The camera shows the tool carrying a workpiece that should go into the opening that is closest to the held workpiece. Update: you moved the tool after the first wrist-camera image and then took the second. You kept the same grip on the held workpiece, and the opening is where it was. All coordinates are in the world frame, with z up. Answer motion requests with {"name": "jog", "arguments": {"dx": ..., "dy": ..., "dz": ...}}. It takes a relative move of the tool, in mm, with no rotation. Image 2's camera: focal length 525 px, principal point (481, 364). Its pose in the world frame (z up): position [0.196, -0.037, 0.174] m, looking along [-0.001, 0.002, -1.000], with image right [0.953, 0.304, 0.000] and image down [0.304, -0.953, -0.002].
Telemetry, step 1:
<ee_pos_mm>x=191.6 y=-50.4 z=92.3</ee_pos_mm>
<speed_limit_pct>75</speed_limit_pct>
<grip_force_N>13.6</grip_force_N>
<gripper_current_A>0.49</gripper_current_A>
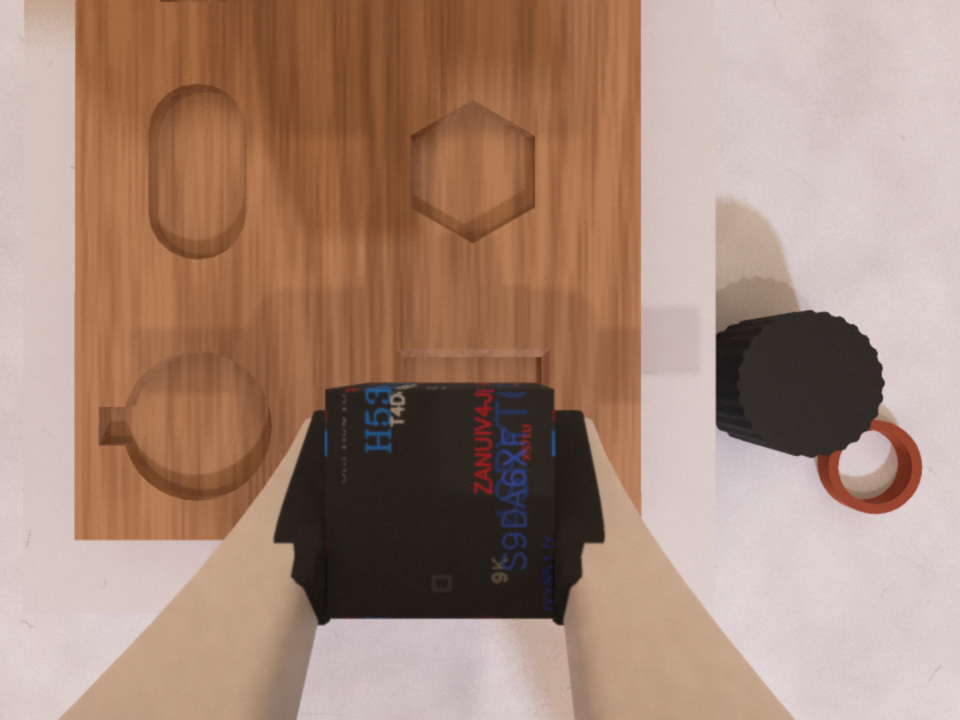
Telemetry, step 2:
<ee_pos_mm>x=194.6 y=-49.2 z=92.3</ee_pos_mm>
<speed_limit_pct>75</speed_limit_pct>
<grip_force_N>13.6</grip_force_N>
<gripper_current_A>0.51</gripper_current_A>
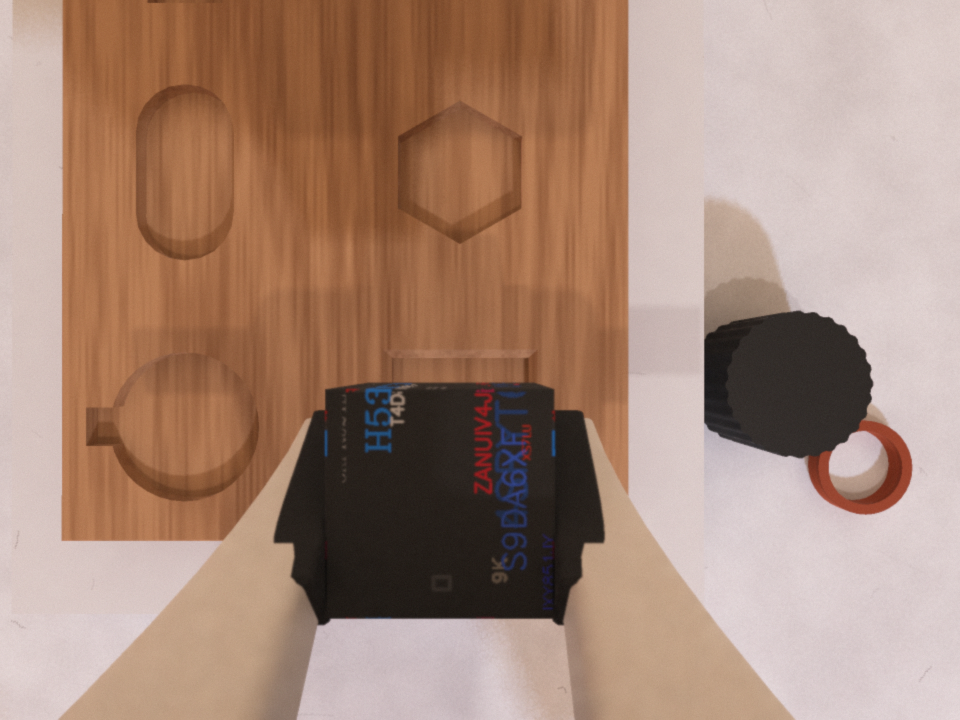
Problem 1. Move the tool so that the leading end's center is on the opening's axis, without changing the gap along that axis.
{"name": "jog", "arguments": {"dx": -0.8, "dy": 1.1, "dz": 0.0}}

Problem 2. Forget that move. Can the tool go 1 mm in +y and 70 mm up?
{"name": "jog", "arguments": {"dx": 0.0, "dy": 1.0, "dz": 70.0}}

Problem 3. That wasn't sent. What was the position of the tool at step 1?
x=191.6 y=-50.4 z=92.3
